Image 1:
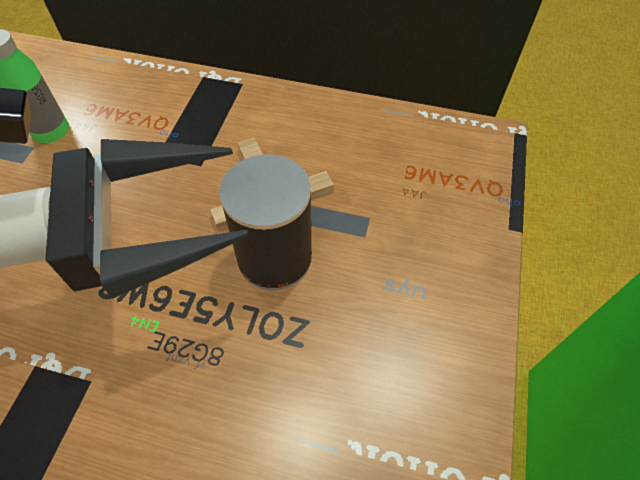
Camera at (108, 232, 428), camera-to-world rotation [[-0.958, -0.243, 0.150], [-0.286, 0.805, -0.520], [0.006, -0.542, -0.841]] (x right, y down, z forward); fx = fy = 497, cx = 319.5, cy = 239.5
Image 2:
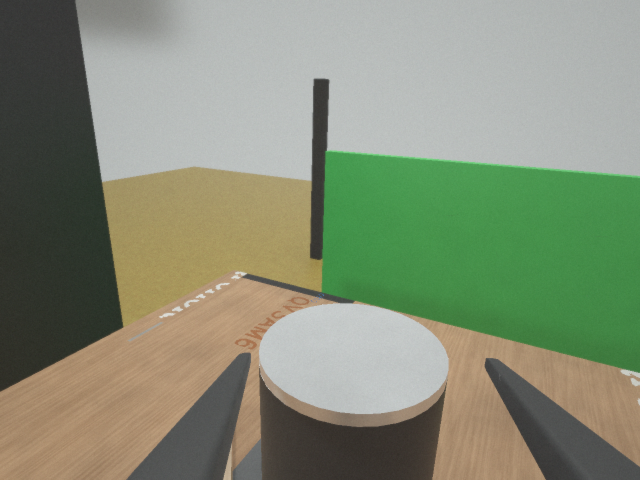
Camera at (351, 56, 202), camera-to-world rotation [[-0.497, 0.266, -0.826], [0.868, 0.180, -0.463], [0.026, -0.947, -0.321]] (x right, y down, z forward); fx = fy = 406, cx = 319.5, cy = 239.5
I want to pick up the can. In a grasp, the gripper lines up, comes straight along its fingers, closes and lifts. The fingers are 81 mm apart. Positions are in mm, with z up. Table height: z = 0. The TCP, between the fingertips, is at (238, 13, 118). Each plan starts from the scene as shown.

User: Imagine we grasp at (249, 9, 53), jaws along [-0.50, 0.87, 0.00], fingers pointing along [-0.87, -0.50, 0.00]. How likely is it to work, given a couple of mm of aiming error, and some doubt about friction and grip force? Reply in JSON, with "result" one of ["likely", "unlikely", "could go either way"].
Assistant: {"result": "unlikely"}

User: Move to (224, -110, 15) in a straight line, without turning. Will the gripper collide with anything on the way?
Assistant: Yes.

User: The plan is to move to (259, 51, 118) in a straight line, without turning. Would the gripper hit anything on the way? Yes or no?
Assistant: No

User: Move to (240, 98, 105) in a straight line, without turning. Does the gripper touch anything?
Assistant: No

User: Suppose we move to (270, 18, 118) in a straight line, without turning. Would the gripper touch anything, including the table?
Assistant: No
